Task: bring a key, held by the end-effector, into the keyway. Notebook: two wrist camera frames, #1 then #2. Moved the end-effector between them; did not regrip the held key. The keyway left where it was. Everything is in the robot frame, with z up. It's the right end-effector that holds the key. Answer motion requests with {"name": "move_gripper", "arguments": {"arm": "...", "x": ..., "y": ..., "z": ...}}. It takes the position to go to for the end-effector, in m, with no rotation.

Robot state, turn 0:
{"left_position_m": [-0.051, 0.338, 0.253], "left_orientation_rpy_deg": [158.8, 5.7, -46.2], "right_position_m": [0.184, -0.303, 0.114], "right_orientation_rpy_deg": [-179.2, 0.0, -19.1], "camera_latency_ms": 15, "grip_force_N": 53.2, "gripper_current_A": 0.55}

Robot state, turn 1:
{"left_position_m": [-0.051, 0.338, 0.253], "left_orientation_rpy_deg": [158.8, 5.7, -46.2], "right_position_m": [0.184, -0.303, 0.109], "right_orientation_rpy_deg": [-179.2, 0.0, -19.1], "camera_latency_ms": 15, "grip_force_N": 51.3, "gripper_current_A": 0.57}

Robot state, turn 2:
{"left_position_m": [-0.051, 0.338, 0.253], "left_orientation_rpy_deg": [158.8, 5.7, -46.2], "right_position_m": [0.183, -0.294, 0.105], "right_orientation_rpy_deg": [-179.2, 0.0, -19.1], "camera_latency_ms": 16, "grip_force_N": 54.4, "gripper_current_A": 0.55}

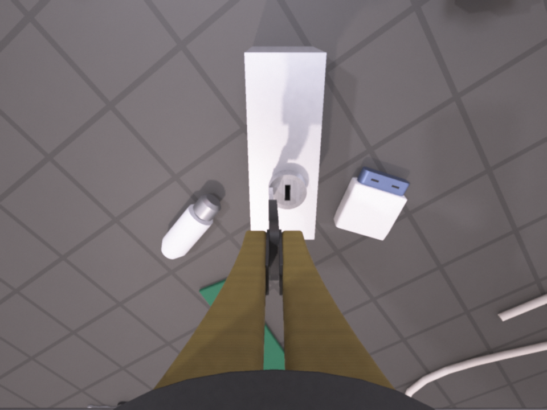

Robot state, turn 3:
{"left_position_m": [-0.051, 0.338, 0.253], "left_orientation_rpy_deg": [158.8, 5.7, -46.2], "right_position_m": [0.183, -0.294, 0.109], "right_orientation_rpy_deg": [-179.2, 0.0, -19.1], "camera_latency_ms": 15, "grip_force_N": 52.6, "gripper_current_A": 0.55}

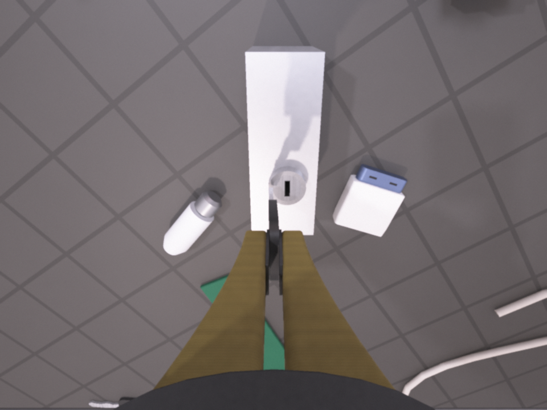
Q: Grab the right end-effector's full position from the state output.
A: [0.183, -0.294, 0.109]
